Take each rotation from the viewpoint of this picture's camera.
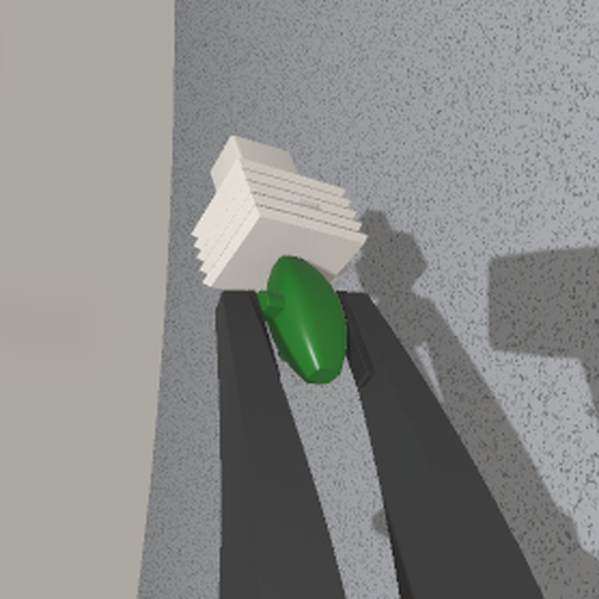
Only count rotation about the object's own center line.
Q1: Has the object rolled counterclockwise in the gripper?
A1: no
